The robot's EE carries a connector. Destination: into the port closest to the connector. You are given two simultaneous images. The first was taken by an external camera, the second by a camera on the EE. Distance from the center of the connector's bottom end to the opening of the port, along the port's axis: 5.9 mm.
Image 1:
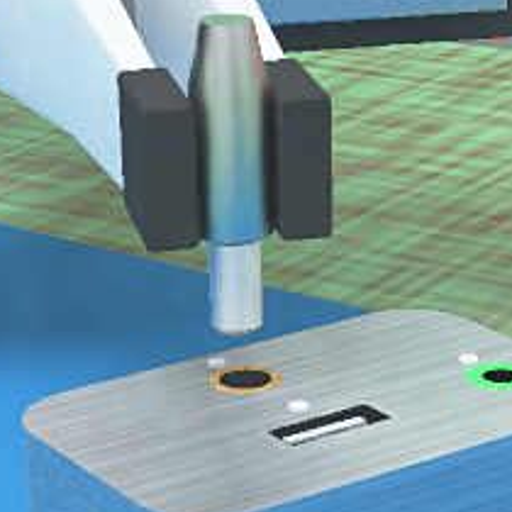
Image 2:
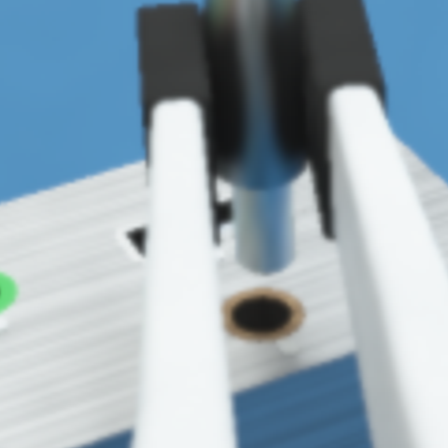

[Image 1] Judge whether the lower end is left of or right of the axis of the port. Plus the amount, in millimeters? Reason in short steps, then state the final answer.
Lower end at [237, 329], port at [245, 379]
Gap along the axis ≈ 5.9 mm
Pushed straight in, it lands at [238, 380]
Its miss has a component of 6.6 px left
Scale that way ≈ 9.29 px/mm
Offset = 6.6 / 9.29 = 0.7 mm
Answer: 0.7 mm left
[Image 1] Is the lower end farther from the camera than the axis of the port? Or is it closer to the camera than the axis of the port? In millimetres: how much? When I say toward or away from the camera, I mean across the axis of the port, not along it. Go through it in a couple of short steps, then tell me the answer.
Image 1: lower end at [237, 329], port at [245, 379]
Image 2: lower end at [266, 262], port at [261, 314]
Let g be the gap along the axis, d the offset away from image 1's camera, and s the offset to the right in image 1
s ≈ -0.7 mm
In image 1 it looks 5.4 mm out along the axis: 0.93 g + 0.37 d = 5.4
In image 2 it looks 4.7 mm out along the axis: 0.79 g - 0.61 d + 0.08 s = 4.7
Solving: g = 5.9 mm, d = -0.2 mm
Answer: 0.2 mm closer
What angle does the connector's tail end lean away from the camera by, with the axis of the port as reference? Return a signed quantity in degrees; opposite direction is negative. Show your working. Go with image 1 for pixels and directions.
If it were straight, the connector would be seen about 70° from end-on
It's seen about 70° from end-on
Its tail end leans 70 - 70 = 0°
Answer: 0
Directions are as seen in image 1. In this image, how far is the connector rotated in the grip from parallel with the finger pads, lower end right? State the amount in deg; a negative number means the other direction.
0
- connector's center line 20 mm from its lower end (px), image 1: [230, 147]
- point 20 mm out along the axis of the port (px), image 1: [239, 201]
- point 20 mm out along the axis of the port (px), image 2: [250, 134]
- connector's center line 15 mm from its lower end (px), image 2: [257, 125]
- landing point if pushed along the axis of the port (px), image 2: [269, 314]
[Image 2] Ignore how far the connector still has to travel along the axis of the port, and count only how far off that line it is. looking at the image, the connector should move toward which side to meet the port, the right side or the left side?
the left side
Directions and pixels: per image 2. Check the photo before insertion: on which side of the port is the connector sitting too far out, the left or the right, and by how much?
The right, 0.7 mm
